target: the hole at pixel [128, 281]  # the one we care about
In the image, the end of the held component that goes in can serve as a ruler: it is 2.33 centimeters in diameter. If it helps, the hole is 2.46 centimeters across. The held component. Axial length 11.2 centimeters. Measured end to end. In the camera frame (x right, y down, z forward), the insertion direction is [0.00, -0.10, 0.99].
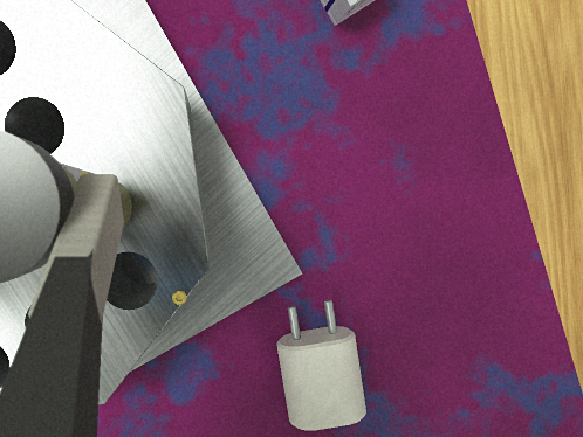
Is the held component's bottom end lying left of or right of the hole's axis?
Left

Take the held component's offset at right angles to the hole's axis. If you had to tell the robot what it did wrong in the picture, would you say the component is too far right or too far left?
I'd say it's too far left.

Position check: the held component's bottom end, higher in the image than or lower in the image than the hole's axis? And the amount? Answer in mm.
Higher, 31.3 mm

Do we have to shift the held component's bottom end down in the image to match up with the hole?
Yes

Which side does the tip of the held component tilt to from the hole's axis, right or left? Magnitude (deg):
Left, 2°

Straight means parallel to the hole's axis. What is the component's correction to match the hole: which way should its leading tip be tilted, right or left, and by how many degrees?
Right, 2 degrees

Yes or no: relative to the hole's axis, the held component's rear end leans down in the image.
No

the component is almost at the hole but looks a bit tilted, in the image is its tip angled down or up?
its tip is angled down.
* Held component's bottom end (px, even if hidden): [103, 206]
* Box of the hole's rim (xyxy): [98, 252, 157, 309]
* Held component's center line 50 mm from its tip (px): [70, 206]
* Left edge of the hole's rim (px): [98, 281]
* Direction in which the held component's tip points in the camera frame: [-0.03, -0.04, 1.00]
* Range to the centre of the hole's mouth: 21.0 cm
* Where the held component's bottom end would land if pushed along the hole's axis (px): [105, 206]
